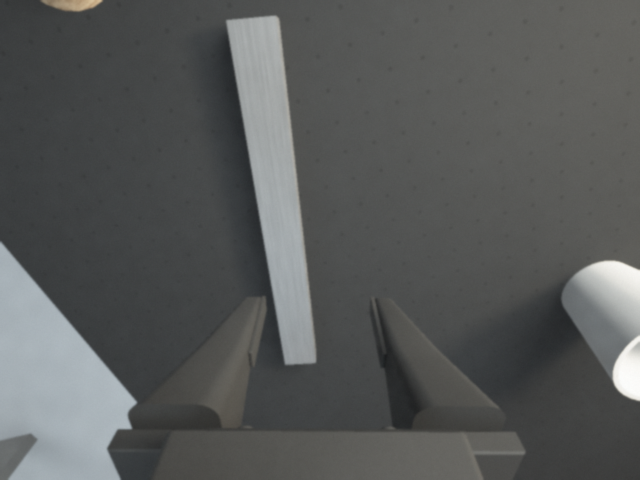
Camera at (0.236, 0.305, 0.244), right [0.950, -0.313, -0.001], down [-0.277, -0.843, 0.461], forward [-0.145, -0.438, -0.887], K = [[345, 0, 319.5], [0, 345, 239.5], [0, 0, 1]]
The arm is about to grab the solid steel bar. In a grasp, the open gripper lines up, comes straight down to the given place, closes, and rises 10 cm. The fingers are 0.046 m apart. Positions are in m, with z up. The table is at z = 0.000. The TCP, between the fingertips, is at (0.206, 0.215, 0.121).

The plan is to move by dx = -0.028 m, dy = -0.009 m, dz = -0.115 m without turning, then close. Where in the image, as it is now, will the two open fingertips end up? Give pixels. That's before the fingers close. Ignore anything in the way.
(258, 227) and (318, 228)

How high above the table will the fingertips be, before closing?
0.007 m

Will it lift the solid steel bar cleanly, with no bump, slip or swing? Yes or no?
Yes
